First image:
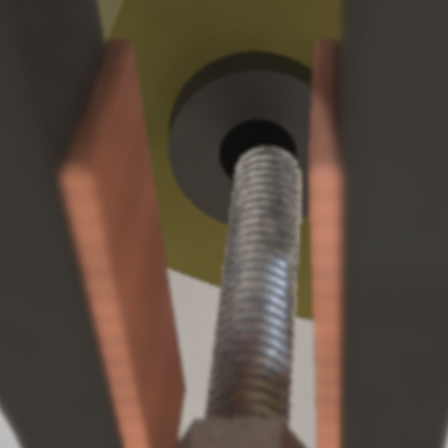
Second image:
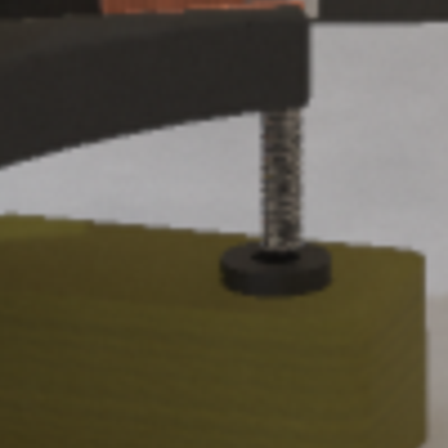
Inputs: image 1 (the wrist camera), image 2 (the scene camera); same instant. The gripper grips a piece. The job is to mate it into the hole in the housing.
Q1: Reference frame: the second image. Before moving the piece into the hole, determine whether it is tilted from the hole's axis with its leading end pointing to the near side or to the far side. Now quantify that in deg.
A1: far side, 6 degrees

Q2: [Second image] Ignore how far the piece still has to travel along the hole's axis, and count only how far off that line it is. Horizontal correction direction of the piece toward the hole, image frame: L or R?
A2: L

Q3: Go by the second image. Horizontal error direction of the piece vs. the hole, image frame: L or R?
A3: R

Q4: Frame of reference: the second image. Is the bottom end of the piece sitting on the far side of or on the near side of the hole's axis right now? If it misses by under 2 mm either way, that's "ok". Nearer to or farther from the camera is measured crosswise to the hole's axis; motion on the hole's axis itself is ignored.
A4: ok

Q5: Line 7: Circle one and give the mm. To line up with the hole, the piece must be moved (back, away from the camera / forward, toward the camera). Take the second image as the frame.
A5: Forward, toward the camera, 1.0 mm

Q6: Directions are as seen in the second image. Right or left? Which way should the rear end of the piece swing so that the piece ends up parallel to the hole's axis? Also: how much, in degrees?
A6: left, 1 degree
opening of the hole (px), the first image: (258, 155)
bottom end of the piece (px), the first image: (269, 173)
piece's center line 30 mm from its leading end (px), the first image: (247, 414)
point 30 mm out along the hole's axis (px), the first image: (280, 388)
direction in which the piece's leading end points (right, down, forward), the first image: [0.00, -0.74, 0.68]
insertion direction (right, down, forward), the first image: [-0.11, -0.73, 0.67]
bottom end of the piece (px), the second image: (281, 244)
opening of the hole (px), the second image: (276, 256)
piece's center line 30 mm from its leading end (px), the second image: (281, 45)
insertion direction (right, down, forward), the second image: [0.03, 0.97, 0.24]
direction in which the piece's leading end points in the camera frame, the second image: [0.02, 0.94, 0.34]
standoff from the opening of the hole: 1.5 mm
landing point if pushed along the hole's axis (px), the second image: (282, 254)
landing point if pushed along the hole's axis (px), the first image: (268, 164)
